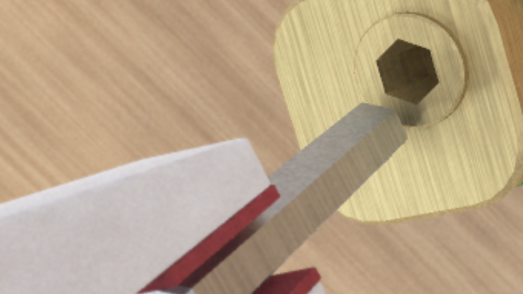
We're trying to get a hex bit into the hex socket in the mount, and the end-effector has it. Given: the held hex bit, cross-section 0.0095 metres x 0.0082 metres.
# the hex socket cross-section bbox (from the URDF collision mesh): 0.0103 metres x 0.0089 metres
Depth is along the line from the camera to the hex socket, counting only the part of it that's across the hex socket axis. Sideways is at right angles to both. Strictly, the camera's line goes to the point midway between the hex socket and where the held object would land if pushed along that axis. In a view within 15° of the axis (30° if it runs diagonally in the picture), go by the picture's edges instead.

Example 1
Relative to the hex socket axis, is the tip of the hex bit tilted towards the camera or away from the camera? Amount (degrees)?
2° away
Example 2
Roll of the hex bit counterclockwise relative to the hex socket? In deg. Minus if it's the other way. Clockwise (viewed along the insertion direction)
2
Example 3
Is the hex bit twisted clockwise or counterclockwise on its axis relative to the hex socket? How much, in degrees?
2° counterclockwise
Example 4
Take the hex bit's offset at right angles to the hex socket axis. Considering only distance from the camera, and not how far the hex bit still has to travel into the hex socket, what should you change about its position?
Move it closer to the camera
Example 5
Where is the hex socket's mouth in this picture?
x=407, y=71
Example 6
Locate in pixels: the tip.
x=377, y=128
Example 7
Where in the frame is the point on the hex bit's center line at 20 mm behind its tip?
x=291, y=205
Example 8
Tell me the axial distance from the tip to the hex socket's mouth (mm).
3
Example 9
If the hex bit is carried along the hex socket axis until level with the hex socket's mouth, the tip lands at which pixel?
x=389, y=123
